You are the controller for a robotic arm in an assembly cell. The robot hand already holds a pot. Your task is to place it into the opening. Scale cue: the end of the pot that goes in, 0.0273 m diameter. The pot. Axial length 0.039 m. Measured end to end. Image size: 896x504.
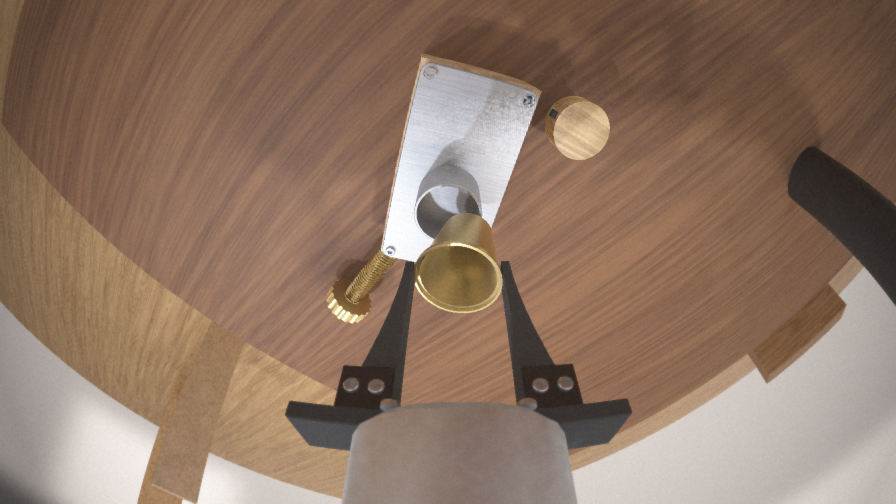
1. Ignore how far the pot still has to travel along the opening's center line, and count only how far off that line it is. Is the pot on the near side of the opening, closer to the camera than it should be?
No

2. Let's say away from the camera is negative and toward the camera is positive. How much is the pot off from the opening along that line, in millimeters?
-10.5 mm

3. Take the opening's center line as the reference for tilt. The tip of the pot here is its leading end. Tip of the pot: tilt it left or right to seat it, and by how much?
Left by 8°

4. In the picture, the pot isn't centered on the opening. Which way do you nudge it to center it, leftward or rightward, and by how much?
Leftward, 10.4 mm

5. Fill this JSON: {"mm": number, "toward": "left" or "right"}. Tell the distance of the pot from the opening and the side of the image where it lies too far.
{"mm": 10.4, "toward": "right"}

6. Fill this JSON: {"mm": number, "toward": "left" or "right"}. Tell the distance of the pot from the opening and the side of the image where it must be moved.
{"mm": 10.4, "toward": "left"}
